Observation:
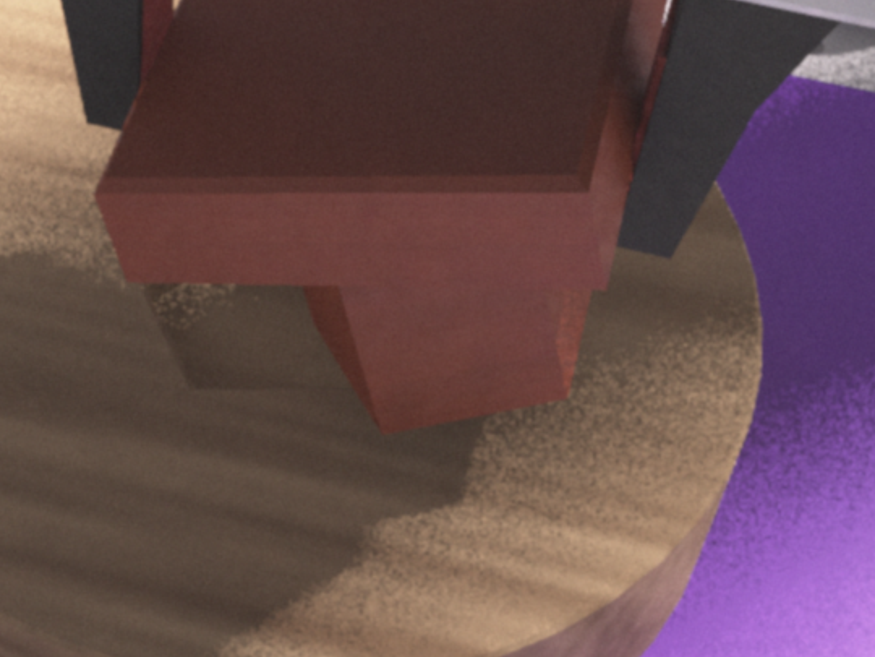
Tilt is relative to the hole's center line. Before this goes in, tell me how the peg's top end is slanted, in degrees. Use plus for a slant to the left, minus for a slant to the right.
+18°
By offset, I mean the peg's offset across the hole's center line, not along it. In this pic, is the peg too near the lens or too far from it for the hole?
Too near
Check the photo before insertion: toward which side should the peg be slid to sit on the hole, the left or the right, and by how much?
The left, 19.7 mm
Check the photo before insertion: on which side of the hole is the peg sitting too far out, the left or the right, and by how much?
The right, 19.7 mm
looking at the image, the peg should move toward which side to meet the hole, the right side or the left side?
the left side
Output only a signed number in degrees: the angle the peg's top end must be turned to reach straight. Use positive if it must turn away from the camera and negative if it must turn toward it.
-2
